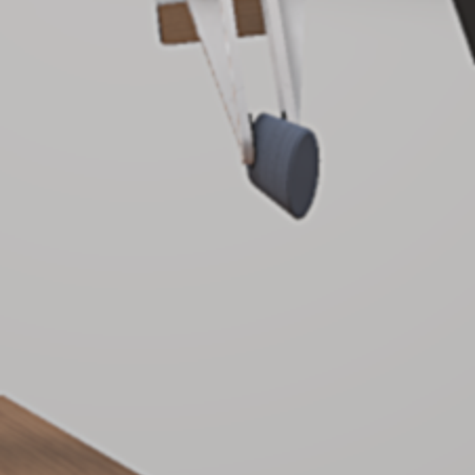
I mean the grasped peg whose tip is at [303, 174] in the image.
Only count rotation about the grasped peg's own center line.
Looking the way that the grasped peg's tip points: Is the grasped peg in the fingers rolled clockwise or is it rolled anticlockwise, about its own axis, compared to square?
anticlockwise
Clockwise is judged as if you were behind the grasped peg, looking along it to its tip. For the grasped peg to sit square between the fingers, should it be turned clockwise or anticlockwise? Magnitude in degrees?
clockwise, 12°
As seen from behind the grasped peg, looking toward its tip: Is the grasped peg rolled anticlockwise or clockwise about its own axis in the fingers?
anticlockwise
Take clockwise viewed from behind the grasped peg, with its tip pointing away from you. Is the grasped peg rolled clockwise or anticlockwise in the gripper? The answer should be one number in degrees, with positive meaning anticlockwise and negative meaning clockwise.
12
